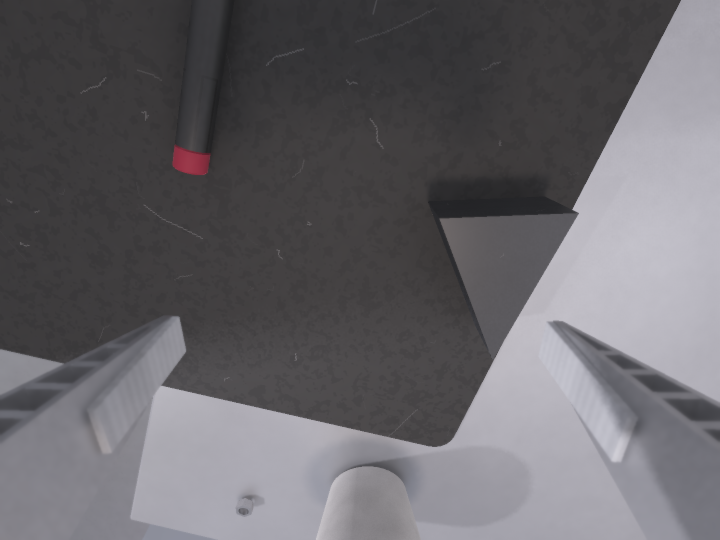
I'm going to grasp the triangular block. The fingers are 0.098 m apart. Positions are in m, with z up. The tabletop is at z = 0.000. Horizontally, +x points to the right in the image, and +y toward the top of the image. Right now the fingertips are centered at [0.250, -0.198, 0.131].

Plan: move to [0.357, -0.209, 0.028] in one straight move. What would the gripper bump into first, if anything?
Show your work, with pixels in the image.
Path of the gripper's tip: [361, 336] to [564, 248]
Height above the table: 0.131 m to 0.028 m
After 0.135 m, a finger hits the triangular block at [455, 261].
Answer: The triangular block

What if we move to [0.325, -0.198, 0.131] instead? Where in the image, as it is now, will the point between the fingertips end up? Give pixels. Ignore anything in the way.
[640, 337]

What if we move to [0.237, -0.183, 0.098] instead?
[325, 246]

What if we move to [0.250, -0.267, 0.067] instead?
[362, 382]

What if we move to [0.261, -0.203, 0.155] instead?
[413, 417]

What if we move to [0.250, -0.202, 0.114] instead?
[362, 319]

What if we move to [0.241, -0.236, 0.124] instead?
[335, 424]

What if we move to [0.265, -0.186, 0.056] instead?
[398, 221]
